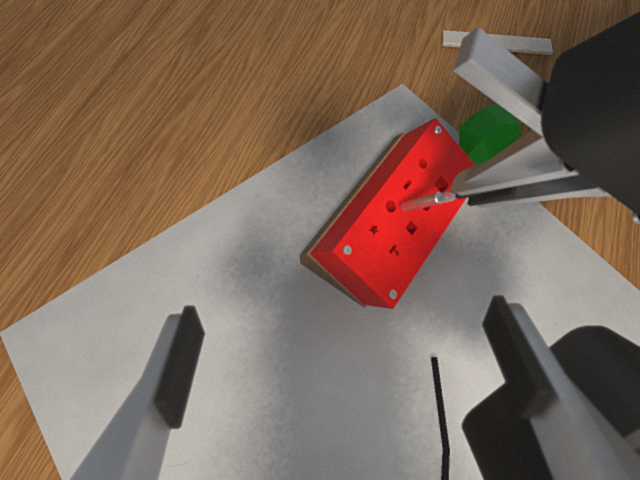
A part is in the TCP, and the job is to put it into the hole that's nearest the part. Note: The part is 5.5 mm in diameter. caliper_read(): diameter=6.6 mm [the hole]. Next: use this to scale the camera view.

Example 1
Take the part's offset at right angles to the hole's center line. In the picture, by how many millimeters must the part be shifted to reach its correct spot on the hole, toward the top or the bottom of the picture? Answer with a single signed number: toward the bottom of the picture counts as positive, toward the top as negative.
-2.2 mm

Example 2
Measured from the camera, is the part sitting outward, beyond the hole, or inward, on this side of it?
Outward
